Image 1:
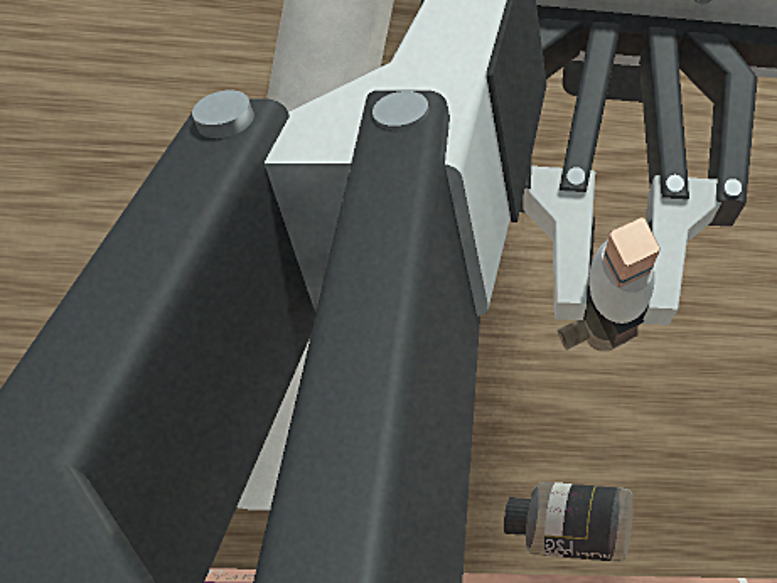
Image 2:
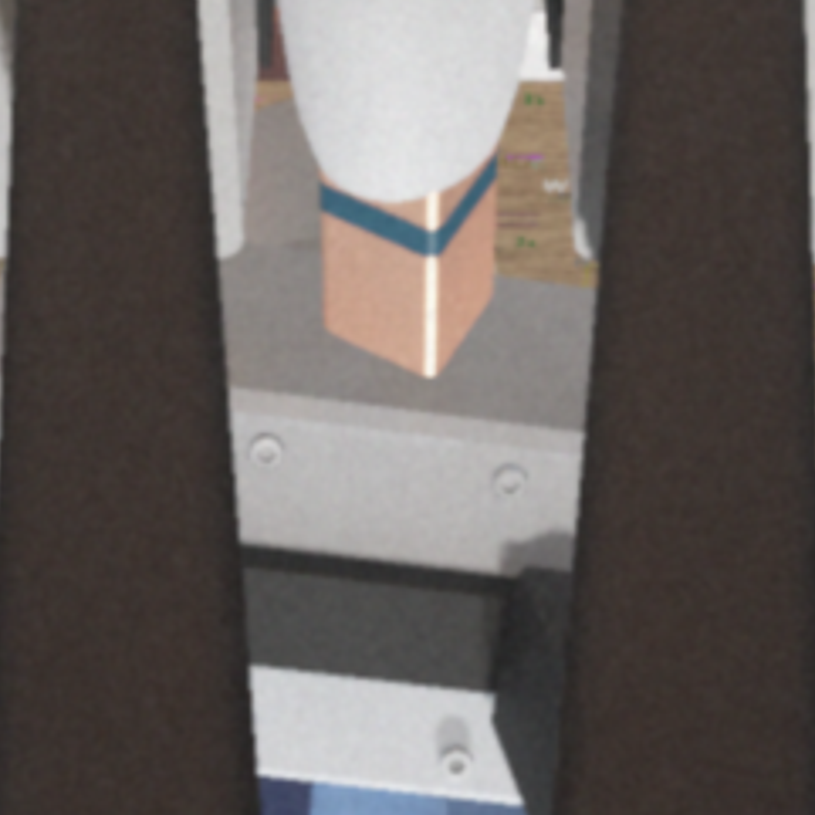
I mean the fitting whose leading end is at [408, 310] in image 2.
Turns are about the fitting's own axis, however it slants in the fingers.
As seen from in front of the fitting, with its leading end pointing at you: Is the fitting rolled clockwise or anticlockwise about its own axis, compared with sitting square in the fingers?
Anticlockwise
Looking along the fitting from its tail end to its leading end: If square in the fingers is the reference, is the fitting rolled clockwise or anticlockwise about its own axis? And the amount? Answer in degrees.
Clockwise, 29 deg
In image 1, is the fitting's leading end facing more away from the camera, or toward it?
Toward
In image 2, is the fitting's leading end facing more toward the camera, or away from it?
Away
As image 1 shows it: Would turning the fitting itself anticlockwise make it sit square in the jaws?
No
